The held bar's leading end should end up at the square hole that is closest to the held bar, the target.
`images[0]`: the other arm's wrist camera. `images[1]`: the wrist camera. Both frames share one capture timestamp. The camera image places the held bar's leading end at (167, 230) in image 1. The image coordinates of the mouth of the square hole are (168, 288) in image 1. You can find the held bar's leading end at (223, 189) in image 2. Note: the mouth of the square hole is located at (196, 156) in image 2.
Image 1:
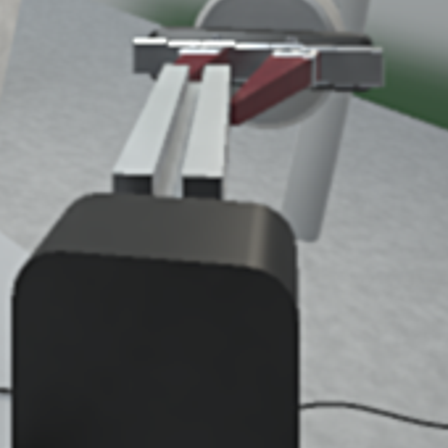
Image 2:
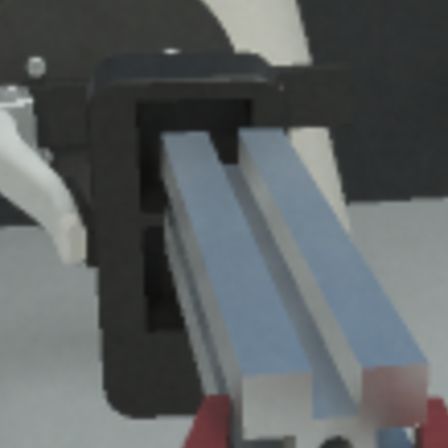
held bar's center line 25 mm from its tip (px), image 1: (178, 181)
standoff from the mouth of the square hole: 20.7 mm
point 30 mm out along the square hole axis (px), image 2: (204, 207)
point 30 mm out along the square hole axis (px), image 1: (193, 211)

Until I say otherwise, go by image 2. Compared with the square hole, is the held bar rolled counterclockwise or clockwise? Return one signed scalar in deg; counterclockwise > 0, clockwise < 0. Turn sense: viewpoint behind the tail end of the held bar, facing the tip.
-0.3

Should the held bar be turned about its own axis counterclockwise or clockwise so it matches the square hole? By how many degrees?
0.3 degrees counterclockwise
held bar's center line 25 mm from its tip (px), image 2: (243, 237)
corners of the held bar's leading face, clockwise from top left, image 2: (161, 133), (282, 128), (282, 242), (165, 249)
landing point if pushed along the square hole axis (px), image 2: (216, 155)

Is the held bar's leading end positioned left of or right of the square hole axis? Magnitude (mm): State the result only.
3.6 mm right

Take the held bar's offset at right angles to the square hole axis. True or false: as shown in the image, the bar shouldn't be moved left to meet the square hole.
False
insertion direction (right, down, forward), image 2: [-0.12, -0.41, 0.91]
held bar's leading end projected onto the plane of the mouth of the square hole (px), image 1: (145, 285)

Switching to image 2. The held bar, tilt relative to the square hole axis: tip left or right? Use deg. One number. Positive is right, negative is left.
-3.6

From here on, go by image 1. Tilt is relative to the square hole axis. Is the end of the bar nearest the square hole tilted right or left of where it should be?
right

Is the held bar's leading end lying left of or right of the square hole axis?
left

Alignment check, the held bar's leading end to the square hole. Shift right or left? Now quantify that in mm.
3.4 mm right
